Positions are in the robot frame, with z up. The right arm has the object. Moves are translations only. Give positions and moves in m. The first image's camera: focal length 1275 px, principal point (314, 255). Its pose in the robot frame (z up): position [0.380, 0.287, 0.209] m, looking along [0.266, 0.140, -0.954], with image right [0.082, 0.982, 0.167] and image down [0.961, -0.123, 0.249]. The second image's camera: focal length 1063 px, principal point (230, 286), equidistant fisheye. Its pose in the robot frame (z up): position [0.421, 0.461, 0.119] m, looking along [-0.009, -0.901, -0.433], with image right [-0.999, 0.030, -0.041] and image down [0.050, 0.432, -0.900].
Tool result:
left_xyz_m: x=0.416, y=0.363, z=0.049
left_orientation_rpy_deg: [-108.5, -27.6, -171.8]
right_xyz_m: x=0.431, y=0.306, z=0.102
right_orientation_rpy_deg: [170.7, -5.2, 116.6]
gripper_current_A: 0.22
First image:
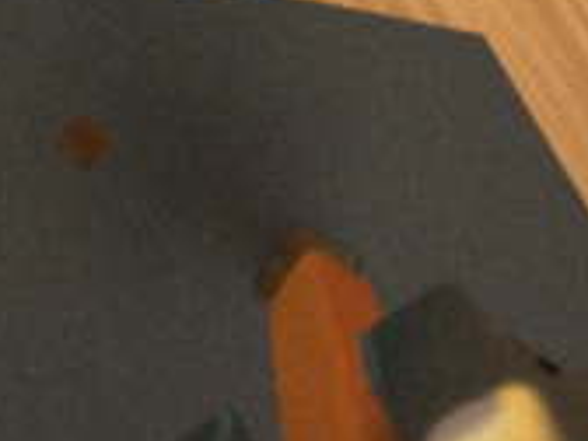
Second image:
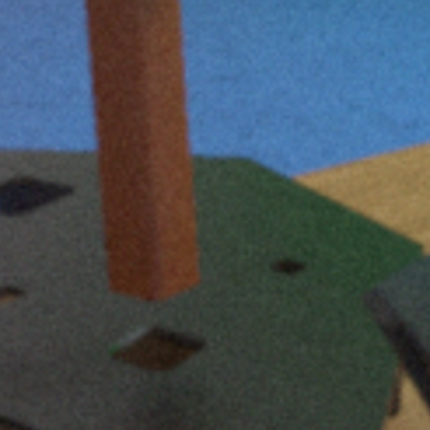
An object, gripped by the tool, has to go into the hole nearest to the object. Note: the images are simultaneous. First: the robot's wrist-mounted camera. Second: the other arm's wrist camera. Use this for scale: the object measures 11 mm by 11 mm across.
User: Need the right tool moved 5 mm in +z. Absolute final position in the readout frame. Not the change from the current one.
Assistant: x=0.431, y=0.306, z=0.107
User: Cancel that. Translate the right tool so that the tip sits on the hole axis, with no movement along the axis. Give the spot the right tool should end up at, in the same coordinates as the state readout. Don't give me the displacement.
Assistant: x=0.431, y=0.306, z=0.102
